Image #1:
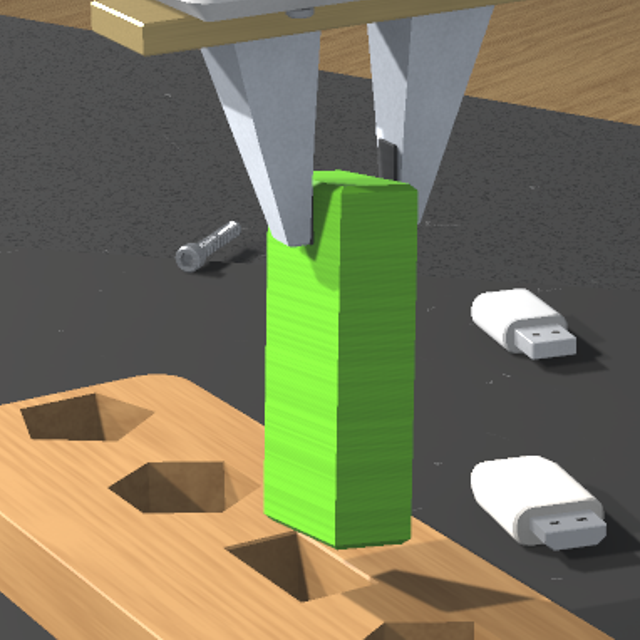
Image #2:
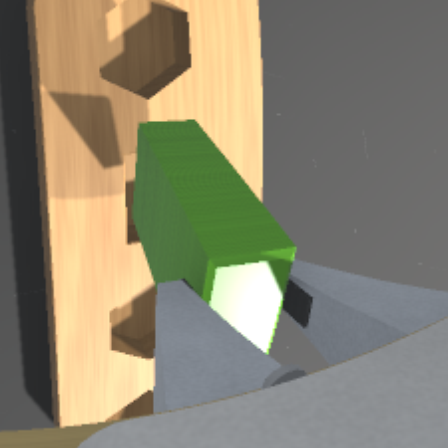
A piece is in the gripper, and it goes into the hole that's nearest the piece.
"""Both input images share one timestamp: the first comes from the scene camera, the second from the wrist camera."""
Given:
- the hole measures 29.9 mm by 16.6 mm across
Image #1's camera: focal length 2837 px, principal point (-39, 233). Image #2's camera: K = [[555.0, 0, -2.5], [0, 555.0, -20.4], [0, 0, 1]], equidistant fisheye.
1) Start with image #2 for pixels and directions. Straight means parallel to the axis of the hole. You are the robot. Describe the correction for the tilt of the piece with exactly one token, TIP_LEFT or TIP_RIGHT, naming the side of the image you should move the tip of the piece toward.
TIP_LEFT
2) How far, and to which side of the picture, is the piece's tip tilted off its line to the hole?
6.4° to the right
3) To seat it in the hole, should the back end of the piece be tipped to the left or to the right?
right
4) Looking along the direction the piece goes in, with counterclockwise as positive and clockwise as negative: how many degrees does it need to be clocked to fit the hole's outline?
3.3°
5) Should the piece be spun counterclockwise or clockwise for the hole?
Counterclockwise
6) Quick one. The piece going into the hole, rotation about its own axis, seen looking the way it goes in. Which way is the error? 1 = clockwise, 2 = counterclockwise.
1
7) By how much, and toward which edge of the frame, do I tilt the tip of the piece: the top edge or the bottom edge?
8.5° toward the bottom edge
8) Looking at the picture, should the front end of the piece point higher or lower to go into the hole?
lower
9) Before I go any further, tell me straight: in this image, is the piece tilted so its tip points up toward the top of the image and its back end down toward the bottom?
Yes
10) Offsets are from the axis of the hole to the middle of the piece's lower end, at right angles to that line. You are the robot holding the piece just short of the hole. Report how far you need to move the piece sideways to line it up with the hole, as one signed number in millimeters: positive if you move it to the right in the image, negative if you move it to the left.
+1.5 mm
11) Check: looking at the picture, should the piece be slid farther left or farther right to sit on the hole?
Farther right
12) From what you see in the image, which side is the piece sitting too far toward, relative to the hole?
The left
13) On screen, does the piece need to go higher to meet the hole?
No
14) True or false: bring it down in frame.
True
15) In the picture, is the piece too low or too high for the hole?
It's too high in the picture.
